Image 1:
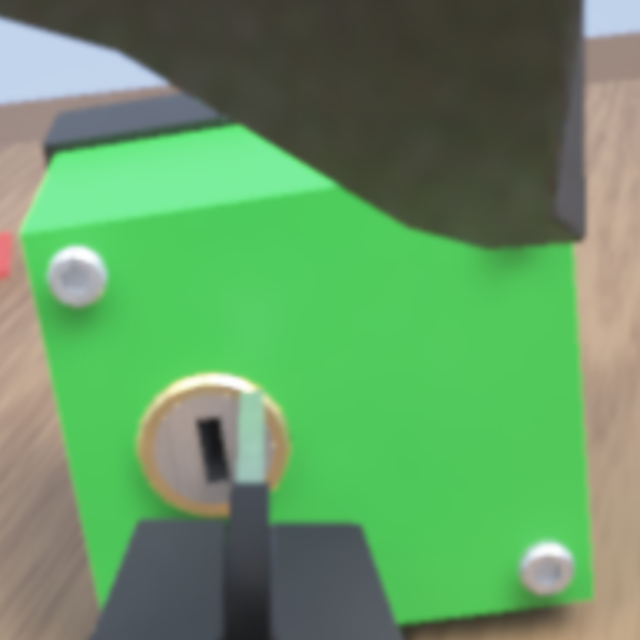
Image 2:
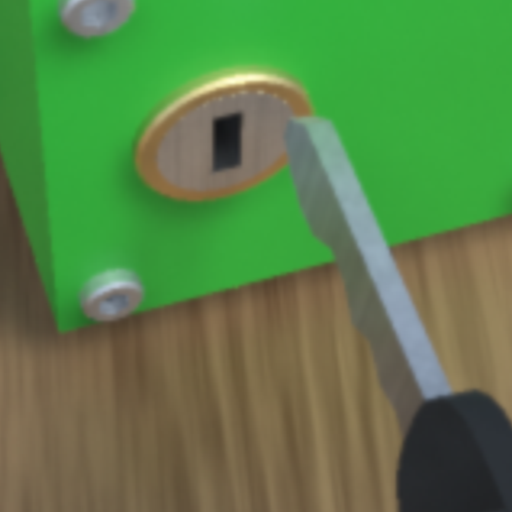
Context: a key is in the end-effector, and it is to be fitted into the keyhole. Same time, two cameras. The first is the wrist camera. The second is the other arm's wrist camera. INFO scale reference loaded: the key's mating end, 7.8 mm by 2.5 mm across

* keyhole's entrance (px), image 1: (213, 450)
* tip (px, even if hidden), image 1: (251, 412)
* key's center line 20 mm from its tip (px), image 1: (249, 492)
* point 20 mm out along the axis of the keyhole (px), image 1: (207, 528)
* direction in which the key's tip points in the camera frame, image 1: [0.04, -0.47, 0.88]
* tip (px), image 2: (298, 125)
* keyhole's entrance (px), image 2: (226, 142)
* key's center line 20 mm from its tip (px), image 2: (375, 302)
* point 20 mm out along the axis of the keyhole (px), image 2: (296, 312)
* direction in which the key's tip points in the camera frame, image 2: [-0.32, -0.75, 0.57]
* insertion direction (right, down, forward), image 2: [-0.32, -0.75, 0.58]
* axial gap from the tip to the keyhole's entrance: 5 mm
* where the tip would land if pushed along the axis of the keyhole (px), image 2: (282, 89)
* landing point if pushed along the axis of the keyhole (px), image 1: (251, 397)
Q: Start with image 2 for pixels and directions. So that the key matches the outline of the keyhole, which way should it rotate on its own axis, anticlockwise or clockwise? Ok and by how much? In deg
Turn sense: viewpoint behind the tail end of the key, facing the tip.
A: 9° anticlockwise
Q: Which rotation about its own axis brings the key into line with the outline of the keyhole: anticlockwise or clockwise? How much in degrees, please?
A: 9° anticlockwise
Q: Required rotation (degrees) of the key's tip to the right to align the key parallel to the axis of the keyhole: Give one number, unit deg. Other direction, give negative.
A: 0
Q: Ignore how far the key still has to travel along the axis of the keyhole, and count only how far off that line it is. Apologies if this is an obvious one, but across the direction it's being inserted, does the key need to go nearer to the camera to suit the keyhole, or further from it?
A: further
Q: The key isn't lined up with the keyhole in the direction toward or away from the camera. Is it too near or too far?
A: Too near
